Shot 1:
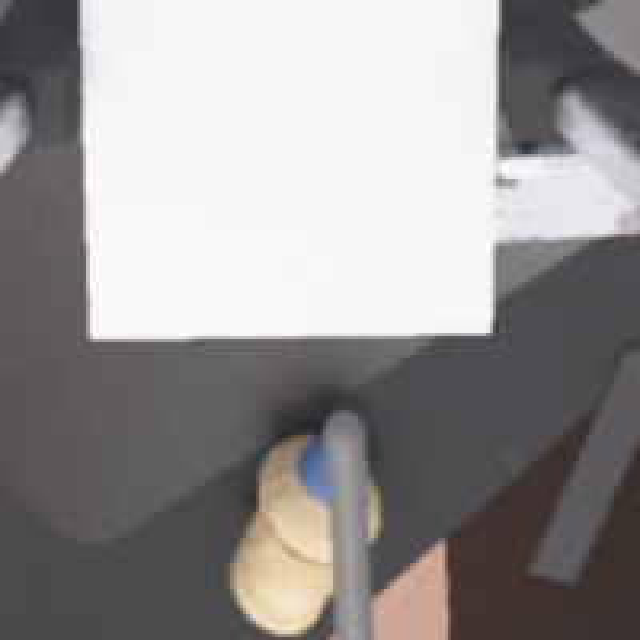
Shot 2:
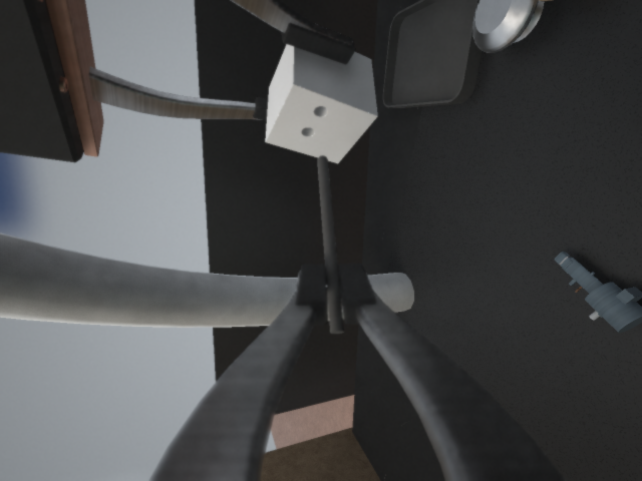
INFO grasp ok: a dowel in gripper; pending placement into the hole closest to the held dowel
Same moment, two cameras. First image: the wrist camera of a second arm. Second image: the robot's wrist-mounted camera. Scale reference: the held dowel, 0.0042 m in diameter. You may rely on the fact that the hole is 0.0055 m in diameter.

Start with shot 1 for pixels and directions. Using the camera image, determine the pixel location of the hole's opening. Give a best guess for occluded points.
[380, 249]
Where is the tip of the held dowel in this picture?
[343, 415]
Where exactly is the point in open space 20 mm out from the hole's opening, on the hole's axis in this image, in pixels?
[378, 432]
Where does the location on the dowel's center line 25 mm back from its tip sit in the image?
[353, 622]
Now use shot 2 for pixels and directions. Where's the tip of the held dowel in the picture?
[322, 156]
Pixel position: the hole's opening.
[320, 111]
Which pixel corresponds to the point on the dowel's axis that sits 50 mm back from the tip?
[332, 278]
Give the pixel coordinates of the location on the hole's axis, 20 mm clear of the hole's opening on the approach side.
[321, 151]
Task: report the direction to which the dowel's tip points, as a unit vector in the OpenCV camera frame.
[-0.06, -0.90, 0.44]
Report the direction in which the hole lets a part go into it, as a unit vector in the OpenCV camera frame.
[-0.02, -0.91, 0.41]
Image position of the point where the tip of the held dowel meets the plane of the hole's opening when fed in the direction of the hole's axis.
[321, 119]
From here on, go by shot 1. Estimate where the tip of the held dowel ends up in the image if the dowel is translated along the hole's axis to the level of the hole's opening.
[344, 240]
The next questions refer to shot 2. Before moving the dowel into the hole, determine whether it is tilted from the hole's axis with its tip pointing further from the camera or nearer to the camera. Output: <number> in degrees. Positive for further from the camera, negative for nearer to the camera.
2
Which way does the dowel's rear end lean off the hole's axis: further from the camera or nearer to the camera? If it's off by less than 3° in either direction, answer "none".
none
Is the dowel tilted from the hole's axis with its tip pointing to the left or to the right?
left
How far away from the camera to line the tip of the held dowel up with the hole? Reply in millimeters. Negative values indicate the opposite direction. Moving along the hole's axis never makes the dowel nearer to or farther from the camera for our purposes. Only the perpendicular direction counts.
-3.9
